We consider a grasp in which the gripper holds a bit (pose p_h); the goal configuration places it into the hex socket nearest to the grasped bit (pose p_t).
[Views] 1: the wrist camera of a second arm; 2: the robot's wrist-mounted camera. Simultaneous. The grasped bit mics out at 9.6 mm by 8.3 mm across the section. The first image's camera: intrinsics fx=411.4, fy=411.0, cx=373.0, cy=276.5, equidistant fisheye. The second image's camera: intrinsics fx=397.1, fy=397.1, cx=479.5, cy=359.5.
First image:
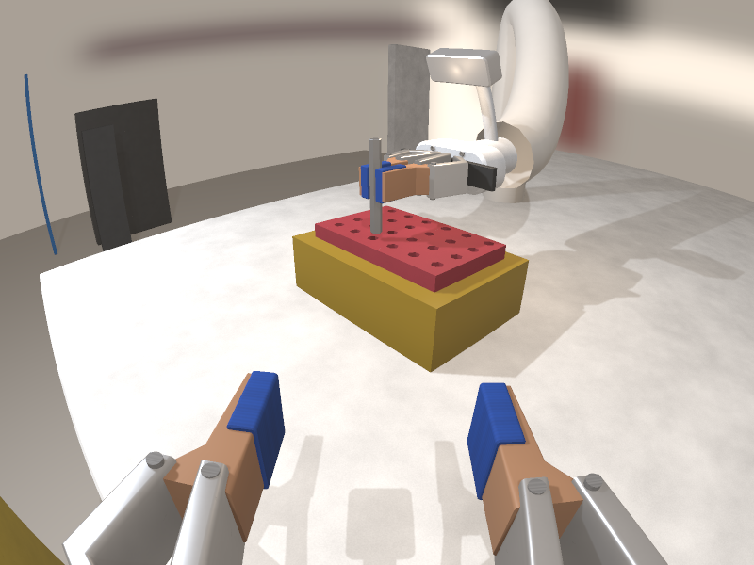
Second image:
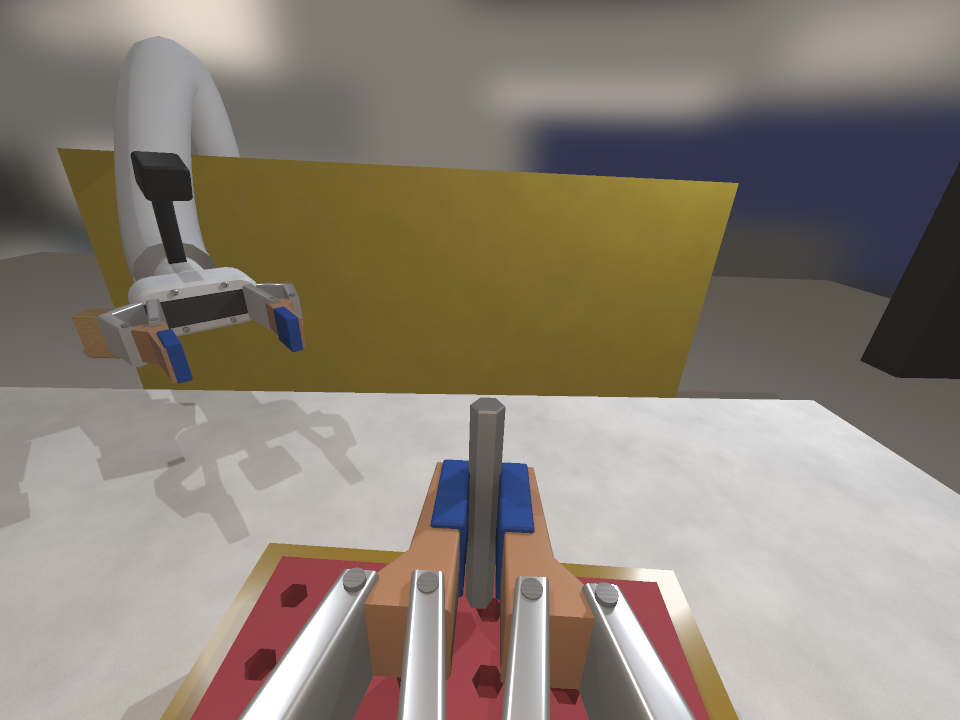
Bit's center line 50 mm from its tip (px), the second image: (484, 481)
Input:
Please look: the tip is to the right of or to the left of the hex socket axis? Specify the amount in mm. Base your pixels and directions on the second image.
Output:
Left, 3.9 mm
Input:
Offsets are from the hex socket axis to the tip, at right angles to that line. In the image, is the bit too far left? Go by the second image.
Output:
Yes
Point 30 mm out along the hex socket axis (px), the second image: (494, 549)
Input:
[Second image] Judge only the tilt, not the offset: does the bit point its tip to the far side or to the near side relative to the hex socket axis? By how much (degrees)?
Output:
Near side, 2°
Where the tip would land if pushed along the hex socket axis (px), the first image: (376, 239)
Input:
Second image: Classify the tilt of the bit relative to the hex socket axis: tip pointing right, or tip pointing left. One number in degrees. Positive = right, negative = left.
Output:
1
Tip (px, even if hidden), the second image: (479, 597)
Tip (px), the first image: (376, 232)
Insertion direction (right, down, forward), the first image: [0.00, 0.90, 0.44]
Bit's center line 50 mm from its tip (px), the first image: (375, 172)
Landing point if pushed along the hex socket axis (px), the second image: (478, 609)
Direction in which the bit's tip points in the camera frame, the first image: [0.02, 0.88, 0.47]
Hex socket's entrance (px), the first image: (373, 238)
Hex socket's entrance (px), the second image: (489, 609)
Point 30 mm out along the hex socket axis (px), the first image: (373, 203)
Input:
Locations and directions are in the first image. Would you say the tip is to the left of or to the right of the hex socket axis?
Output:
Right
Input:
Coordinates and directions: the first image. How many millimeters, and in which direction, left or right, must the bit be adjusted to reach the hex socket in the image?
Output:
2.8 mm, left
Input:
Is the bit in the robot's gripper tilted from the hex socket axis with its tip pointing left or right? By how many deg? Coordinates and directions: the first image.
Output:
Right, 1°
